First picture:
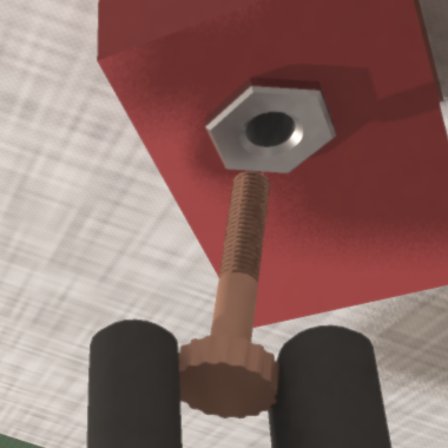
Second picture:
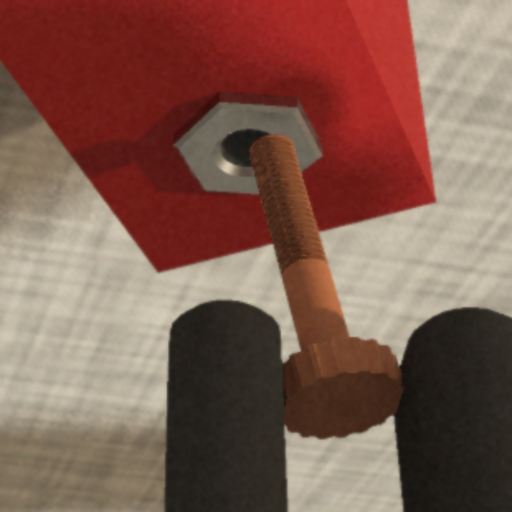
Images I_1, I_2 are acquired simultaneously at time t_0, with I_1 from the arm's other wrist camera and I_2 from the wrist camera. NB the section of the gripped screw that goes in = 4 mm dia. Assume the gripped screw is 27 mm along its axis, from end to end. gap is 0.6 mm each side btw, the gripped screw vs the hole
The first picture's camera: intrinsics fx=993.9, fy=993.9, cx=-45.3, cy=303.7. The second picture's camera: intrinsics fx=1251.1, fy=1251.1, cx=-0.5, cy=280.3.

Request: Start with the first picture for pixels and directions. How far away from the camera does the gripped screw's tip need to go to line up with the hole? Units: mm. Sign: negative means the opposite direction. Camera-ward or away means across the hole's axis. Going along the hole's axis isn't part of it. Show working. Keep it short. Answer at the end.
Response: The first picture: leading end at [251, 183], hole at [271, 134]
The second picture: leading end at [270, 148], hole at [247, 153]
Let g be the gap along the axis, d the offset away from the first picture's camera, and s the offset to the right in the first picture
s ≈ -2.5 mm
In the first picture it looks 4.8 mm out along the axis: 0.7 g + 0.72 d + 0.01 s = 4.8
In the second picture it looks -0.3 mm out along the axis: 0.73 g - 0.67 d + 0.1 s = -0.3
Solving: g = 3.2 mm, d = 3.6 mm
Answer: -3.6
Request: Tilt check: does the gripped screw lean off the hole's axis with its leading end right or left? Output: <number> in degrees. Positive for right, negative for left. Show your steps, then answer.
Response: Leading end at [251, 183]
20 mm back along its center line: [231, 331]
If it were straight, that would be at [268, 333]
The difference has a component of 35.8 px left
At about 10.79 px/mm, that's 35.8 / 10.79 = 3.3 mm
Its back end leans asin(3.3 / 20) = 9° that way, so its leading end points right
Answer: 9
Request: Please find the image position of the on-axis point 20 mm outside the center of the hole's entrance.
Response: [289, 281]
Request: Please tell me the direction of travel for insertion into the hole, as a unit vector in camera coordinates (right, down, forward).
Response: [0.10, -0.80, 0.59]
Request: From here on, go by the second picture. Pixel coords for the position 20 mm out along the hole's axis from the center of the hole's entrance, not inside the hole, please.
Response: [252, 330]
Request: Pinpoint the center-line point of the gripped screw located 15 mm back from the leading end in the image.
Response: [307, 281]
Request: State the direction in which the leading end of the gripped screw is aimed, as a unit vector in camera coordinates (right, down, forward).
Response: [-0.07, -0.79, 0.62]
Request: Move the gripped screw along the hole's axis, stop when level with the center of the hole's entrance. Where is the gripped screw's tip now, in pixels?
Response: [269, 122]
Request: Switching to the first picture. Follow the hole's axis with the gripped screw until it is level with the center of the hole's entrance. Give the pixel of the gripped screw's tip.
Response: [249, 161]
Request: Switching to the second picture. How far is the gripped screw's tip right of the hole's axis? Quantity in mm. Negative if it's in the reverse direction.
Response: 2.0
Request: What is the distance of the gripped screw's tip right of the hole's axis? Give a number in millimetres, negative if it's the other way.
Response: 2.0
